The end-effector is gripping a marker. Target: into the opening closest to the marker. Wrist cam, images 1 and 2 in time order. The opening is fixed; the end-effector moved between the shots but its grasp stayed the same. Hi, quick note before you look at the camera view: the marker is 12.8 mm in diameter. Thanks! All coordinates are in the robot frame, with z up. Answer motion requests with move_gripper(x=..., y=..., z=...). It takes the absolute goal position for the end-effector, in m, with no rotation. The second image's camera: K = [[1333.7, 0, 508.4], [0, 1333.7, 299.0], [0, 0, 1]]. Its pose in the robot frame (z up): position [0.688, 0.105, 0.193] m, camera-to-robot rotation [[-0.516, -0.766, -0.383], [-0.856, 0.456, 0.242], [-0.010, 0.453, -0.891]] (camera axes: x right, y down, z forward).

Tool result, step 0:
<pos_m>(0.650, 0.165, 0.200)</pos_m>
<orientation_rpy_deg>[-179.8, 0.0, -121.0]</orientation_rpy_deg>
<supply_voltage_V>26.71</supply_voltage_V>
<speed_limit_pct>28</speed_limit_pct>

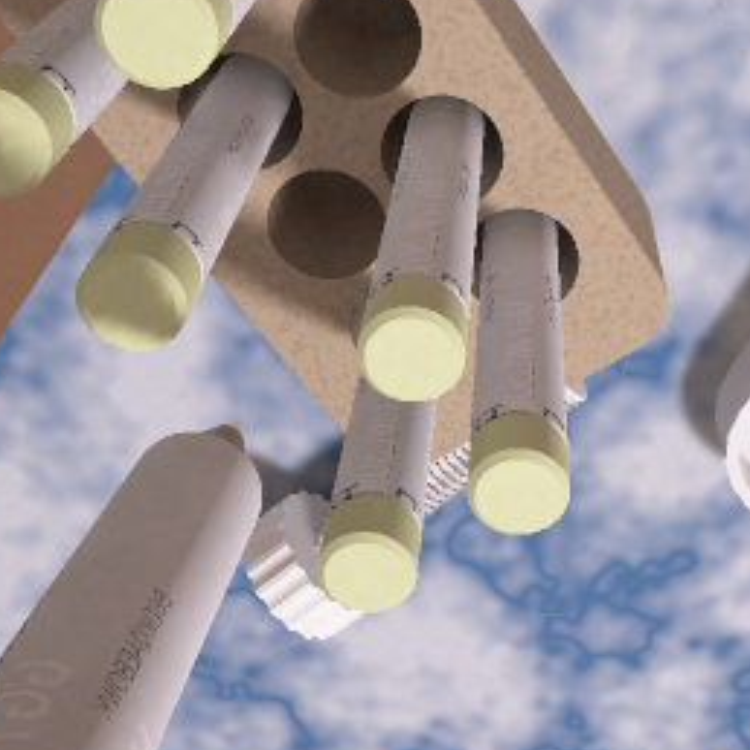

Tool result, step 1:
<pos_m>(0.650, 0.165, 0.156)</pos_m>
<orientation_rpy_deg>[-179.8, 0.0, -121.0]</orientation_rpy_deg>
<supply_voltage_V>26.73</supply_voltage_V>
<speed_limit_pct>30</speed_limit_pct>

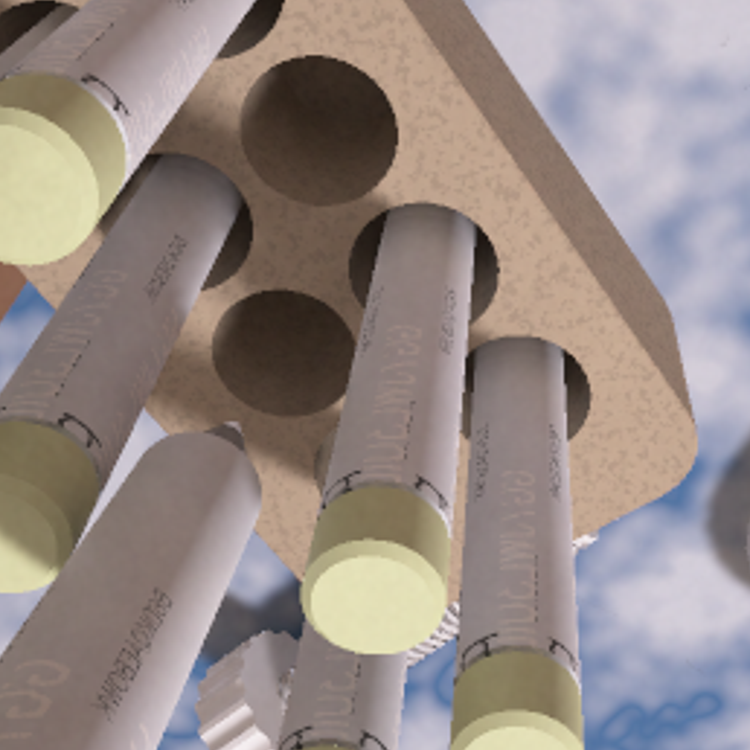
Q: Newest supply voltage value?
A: 26.73 V
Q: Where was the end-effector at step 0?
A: (0.650, 0.165, 0.200)
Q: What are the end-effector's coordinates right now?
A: (0.650, 0.165, 0.156)
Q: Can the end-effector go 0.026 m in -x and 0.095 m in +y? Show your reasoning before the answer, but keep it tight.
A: Now at (0.650, 0.165, 0.156)
Move by (-0.026, 0.095, 0.000)
x: 0.650 - 0.026 = 0.624
y: 0.165 + 0.095 = 0.260
z: 0.156 + 0.000 = 0.156
So: move_gripper(x=0.624, y=0.260, z=0.156)
